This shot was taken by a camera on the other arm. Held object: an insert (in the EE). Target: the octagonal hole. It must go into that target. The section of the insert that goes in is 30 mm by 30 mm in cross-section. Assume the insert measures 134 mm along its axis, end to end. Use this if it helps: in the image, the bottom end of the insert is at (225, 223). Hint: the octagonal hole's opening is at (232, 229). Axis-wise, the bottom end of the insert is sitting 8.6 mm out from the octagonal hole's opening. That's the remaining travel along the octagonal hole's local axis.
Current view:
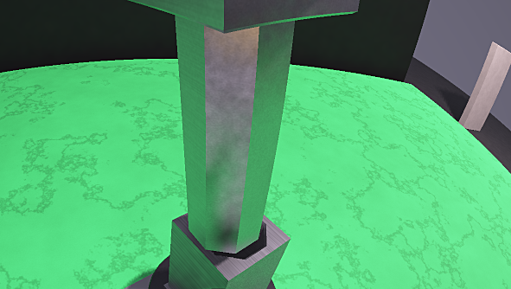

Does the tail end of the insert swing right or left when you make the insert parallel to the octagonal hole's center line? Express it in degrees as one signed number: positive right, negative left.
5

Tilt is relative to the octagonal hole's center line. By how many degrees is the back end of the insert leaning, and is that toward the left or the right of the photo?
5°, toward the left.

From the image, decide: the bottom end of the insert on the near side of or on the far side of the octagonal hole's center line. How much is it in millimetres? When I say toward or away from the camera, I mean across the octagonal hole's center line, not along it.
5.3 mm to the near side

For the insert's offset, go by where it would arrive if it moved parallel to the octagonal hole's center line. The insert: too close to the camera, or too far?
Too close

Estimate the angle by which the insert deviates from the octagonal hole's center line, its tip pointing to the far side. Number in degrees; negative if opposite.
6
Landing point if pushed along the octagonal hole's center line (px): (222, 235)
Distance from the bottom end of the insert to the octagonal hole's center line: 6.6 mm
